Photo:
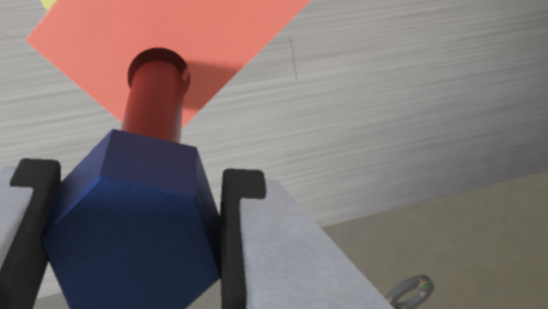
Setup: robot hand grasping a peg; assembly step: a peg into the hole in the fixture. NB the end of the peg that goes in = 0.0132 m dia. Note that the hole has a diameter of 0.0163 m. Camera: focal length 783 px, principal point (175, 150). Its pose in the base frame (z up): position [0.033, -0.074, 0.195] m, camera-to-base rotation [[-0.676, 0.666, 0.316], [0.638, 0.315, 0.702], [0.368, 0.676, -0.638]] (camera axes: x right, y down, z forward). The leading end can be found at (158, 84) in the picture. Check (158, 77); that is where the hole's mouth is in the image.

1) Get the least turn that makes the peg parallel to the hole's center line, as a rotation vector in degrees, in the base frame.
[0, 0, 0]

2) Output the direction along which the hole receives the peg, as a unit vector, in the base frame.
[0.00, 0.53, -0.84]

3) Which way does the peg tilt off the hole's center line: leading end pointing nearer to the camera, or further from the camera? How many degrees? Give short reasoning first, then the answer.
Leading end at (158, 84)
50 mm back along its center line: (145, 167)
If it were straight, that would be at (145, 167)
The difference has a component of 0.3 px further from the camera
At about 4.62 px/mm, that's 0.3 / 4.62 = 0.1 mm
Its tail end leans asin(0.1 / 50) = 0° that way
Final answer: 0 degrees

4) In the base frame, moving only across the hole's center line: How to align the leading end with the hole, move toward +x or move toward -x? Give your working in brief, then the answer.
Move to the right ≈ -0.2 mm, along [-0.55, 0.70, 0.45]
Move further from the camera ≈ -1.0 mm, along [0.83, 0.47, 0.30]
x: -0.2 × -0.55 + -1.0 × 0.83 = -0.7 mm
Final answer: -x

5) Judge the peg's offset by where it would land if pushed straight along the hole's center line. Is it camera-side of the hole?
No.

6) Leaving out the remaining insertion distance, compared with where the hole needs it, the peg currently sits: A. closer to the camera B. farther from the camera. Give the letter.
B

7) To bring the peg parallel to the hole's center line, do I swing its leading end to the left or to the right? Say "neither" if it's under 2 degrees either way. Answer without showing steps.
neither
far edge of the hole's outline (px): (154, 107)
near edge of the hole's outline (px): (163, 47)
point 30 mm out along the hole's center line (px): (151, 121)
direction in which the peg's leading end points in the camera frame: [0.03, -0.40, 0.91]
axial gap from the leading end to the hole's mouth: 2.0 mm
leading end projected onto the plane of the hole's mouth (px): (158, 81)
